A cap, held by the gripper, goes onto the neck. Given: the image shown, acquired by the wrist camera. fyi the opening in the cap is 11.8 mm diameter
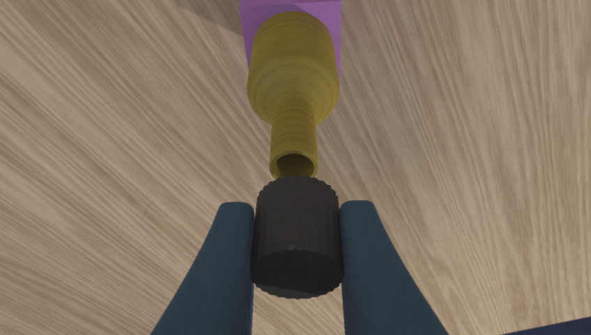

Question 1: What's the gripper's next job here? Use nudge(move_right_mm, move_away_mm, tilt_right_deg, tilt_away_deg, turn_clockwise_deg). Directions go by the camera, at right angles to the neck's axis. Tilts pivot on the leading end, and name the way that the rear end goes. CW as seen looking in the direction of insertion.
nudge(-0.7, 0.0, 1, -1, 0)
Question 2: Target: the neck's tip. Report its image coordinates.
(293, 168)
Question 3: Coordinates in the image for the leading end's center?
(297, 203)
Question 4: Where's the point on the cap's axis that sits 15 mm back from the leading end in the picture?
(296, 266)
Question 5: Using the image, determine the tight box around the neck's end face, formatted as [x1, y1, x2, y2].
[269, 150, 318, 185]
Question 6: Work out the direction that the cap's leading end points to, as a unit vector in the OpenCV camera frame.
[0.01, -0.71, 0.71]
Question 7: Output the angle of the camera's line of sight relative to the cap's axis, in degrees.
50°
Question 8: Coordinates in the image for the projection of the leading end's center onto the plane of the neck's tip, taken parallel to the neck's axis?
(297, 168)
